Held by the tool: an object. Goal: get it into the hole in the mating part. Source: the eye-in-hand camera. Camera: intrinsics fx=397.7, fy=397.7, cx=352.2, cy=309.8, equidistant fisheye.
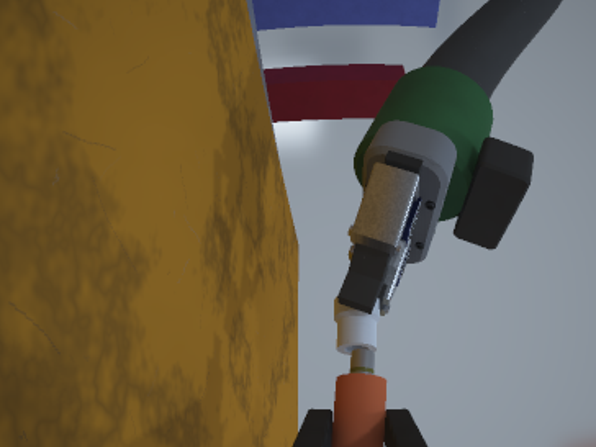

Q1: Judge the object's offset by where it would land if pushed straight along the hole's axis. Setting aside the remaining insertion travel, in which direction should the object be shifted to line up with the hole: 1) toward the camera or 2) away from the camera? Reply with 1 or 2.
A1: 2

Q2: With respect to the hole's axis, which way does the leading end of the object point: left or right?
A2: right

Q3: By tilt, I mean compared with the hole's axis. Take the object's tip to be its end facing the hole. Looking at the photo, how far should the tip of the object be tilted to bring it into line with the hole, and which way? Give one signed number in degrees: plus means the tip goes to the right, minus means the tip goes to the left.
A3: -4°

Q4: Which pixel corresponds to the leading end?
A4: [363, 352]

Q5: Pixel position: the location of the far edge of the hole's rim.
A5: [356, 353]

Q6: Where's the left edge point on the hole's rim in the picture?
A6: [344, 349]

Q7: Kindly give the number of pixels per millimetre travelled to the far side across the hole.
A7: 0.7

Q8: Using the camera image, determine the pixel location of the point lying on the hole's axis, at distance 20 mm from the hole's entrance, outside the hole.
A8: [356, 396]

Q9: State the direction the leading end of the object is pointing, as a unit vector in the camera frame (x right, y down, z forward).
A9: [0.07, -0.91, 0.41]

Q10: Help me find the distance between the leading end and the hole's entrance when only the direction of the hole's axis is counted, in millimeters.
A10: 6

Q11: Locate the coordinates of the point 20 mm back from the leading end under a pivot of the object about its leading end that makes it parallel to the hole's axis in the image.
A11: [363, 404]

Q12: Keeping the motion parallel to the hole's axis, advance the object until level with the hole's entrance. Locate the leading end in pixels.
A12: [363, 338]

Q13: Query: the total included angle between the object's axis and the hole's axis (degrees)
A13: 4
